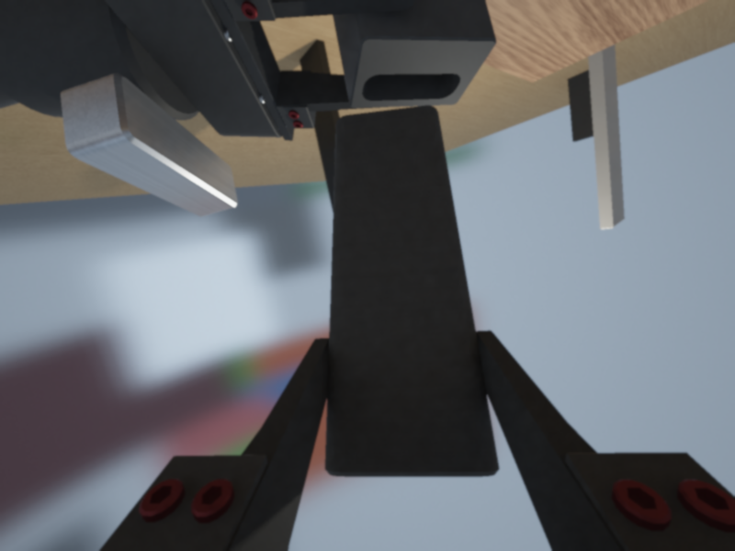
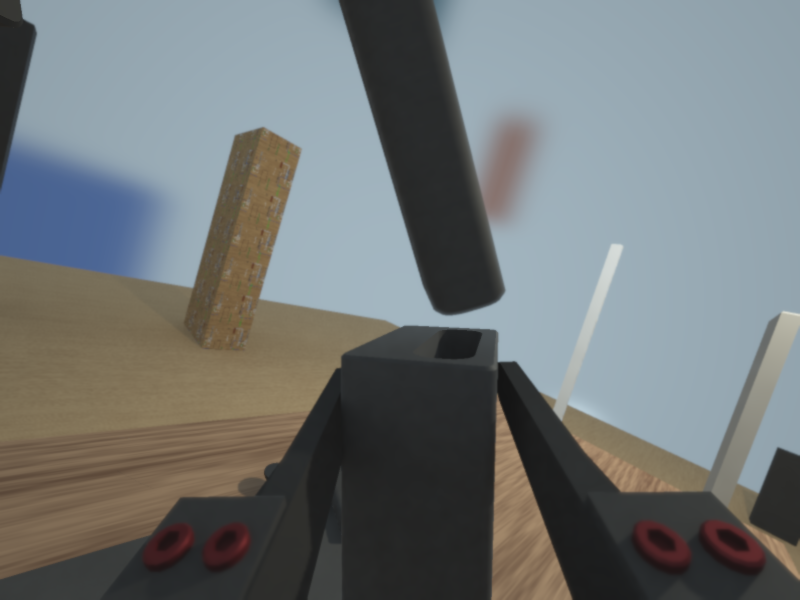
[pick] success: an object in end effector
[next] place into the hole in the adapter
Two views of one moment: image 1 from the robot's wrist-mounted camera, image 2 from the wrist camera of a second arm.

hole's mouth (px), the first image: [411, 87]
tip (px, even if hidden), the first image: [386, 122]
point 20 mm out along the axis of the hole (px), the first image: [420, 125]
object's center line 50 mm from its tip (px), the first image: [392, 210]
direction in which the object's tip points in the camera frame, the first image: [-0.02, -0.91, 0.41]
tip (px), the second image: [456, 291]
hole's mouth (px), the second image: [453, 340]
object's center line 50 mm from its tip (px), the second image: [400, 90]
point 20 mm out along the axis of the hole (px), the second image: [454, 276]
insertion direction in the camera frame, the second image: [-0.01, 1.00, 0.06]
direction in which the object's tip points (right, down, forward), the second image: [0.29, 0.94, 0.18]
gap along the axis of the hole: 16.0 mm
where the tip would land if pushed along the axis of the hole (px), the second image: [455, 351]
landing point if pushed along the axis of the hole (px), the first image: [380, 92]
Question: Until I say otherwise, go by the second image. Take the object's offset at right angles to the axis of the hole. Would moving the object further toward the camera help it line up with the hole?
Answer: No
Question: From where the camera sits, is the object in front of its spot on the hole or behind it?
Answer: in front
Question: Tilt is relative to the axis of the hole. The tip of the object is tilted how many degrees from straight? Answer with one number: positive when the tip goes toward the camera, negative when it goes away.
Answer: -10°
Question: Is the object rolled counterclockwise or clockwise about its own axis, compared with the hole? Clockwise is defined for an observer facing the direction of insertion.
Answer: counterclockwise
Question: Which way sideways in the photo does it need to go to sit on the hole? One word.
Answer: left
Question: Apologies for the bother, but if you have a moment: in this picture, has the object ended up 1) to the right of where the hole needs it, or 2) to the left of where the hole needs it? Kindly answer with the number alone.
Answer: 1
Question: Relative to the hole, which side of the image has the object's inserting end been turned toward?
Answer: Right
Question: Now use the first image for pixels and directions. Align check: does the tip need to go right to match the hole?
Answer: yes
